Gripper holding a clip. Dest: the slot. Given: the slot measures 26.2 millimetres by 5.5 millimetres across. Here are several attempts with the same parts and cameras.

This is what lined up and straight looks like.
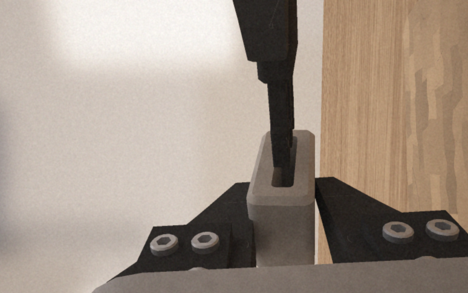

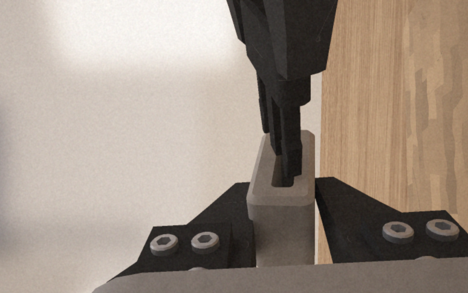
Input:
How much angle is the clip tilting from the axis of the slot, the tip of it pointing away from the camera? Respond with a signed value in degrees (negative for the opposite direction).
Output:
9.8
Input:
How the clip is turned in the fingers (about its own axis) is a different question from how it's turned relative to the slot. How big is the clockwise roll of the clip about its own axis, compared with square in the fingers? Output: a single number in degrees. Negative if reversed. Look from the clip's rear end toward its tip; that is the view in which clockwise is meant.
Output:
0.3
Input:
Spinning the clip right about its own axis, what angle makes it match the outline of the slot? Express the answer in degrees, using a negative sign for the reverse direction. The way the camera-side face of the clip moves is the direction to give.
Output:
-22.2
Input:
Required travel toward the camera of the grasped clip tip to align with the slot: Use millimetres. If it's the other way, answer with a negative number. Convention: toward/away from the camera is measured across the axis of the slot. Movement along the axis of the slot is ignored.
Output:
1.4
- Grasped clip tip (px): [280, 150]
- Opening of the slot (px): [285, 158]

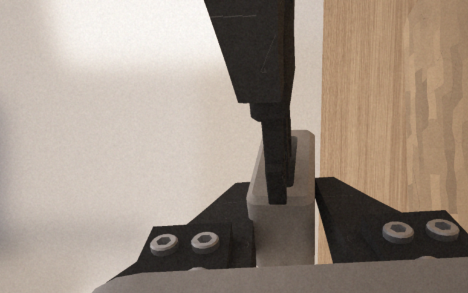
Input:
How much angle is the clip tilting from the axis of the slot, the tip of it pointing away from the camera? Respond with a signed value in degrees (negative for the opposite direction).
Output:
1.0
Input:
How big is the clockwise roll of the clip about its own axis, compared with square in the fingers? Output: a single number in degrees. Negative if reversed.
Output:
0.0
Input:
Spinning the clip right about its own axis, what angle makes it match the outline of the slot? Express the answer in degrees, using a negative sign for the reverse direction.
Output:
0.0
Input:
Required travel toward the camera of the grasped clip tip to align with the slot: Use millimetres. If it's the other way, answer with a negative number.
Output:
-9.6
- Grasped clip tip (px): [281, 175]
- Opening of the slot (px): [285, 158]

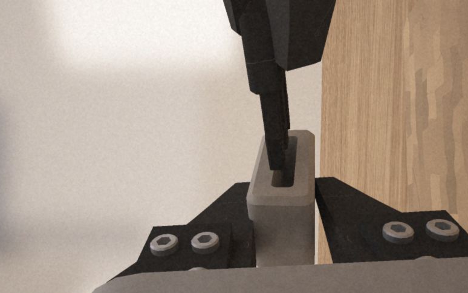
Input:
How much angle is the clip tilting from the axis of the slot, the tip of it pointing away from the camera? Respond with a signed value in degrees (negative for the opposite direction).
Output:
3.1
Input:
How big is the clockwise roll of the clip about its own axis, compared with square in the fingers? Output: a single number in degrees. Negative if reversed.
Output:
26.2
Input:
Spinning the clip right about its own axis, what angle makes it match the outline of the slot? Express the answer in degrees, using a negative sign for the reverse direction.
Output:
-0.2
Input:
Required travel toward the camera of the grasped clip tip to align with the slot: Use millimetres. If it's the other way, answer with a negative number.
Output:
2.7
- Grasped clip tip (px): [280, 146]
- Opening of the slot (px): [285, 158]
